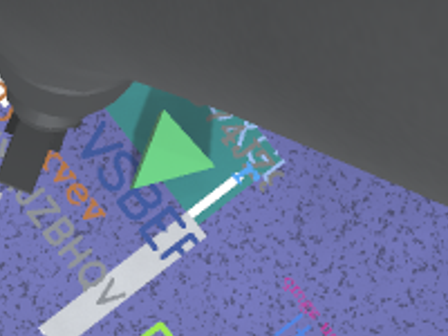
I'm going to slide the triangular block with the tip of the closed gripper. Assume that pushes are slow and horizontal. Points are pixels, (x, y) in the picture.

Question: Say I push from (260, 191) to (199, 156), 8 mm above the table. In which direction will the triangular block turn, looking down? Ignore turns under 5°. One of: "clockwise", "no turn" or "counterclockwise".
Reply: counterclockwise
